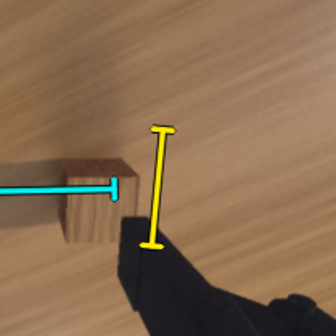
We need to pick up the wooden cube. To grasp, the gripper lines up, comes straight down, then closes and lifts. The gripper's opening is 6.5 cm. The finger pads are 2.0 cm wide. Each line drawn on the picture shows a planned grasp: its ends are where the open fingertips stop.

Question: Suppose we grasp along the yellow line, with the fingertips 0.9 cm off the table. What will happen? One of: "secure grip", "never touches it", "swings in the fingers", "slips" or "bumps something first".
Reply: never touches it
